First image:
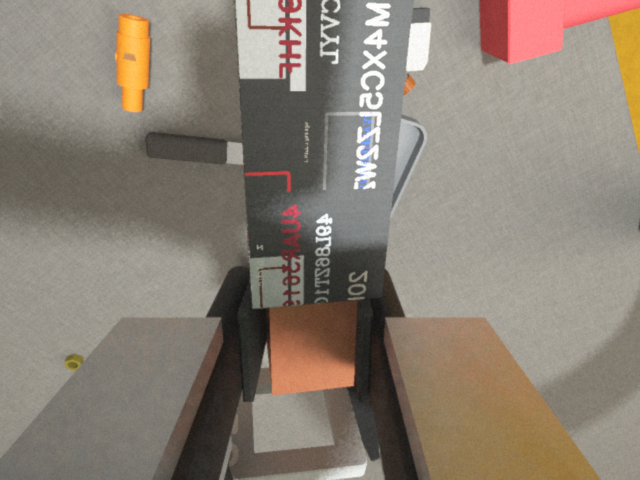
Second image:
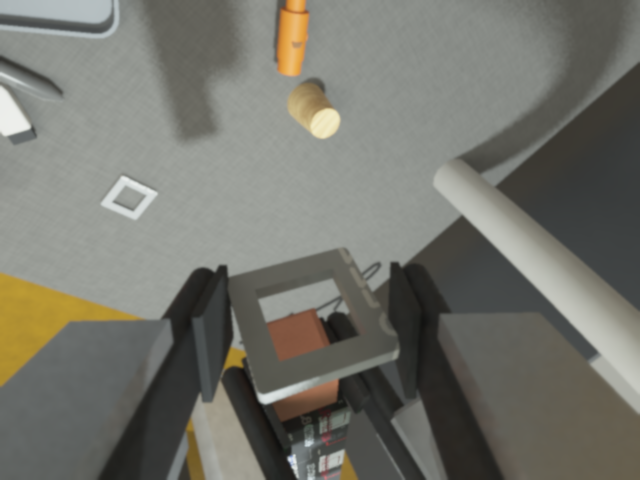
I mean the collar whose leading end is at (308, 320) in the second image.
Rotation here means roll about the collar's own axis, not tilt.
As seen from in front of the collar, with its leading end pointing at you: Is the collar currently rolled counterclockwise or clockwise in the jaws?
Clockwise
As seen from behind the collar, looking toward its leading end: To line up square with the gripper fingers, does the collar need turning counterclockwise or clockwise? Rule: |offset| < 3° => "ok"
Clockwise
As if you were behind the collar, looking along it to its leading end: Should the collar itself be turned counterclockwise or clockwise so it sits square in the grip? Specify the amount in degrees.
Clockwise, 20°
